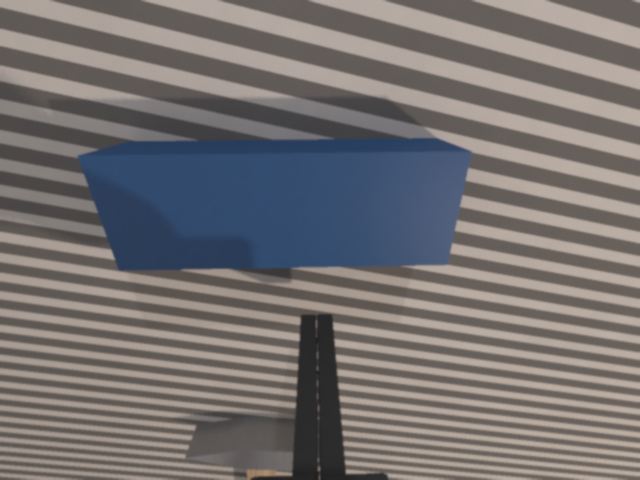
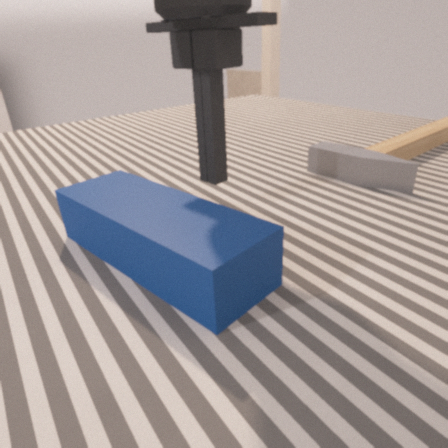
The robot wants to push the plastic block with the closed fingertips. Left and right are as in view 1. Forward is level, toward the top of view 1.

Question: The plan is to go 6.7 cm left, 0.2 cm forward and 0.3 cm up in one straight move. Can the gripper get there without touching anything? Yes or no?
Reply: Yes
